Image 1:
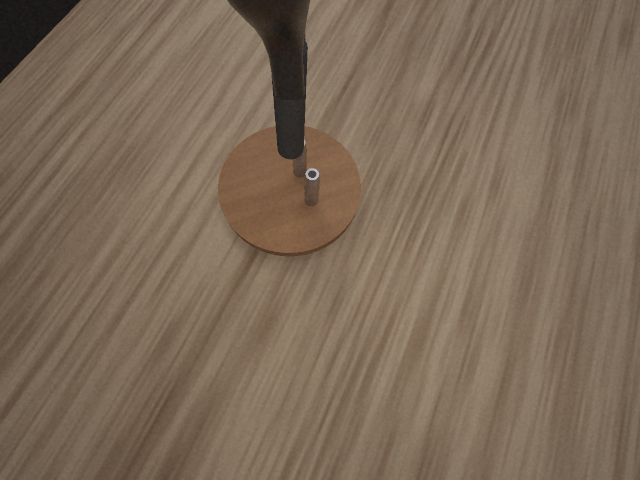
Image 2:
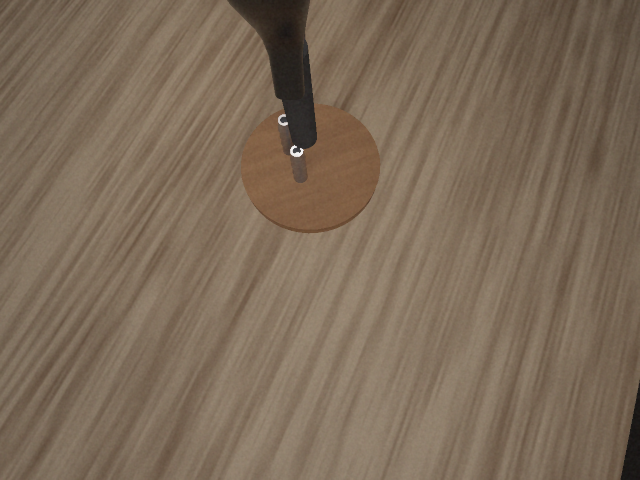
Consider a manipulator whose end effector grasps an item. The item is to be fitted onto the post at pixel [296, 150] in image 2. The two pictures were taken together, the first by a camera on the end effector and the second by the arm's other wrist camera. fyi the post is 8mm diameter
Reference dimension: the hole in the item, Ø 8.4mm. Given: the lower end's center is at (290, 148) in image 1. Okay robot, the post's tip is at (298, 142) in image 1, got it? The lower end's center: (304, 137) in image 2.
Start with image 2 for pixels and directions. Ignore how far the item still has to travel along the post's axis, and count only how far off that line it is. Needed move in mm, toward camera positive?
4.9 mm
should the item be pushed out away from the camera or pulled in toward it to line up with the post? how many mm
pulled in toward the camera, 4.9 mm
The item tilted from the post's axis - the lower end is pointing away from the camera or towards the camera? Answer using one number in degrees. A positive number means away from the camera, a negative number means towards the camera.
2
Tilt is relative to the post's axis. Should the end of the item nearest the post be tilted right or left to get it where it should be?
left
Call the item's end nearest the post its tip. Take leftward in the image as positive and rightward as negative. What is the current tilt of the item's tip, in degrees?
-2°
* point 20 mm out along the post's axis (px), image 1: (297, 114)
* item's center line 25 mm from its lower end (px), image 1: (289, 110)
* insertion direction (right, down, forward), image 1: [-0.04, 0.32, 0.95]
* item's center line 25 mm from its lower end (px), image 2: (298, 104)
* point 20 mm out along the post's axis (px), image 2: (293, 126)
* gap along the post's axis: 2.8 mm
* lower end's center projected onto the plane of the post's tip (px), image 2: (304, 140)
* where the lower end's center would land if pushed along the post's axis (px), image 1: (290, 152)
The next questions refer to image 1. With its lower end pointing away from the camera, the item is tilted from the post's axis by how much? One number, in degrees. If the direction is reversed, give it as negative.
-2
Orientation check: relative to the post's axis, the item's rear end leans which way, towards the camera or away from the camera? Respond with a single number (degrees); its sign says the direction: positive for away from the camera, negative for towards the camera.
2
